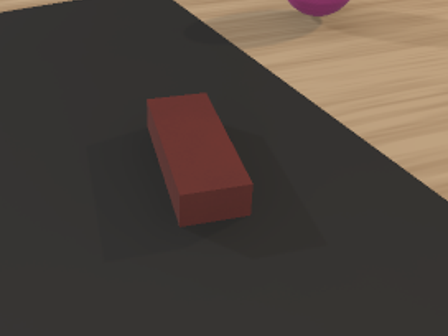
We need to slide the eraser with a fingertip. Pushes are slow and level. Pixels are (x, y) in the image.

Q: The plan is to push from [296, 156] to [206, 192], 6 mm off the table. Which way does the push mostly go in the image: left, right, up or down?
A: left

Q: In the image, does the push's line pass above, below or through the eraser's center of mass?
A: Below it

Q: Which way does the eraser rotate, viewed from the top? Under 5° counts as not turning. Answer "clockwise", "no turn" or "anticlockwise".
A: clockwise
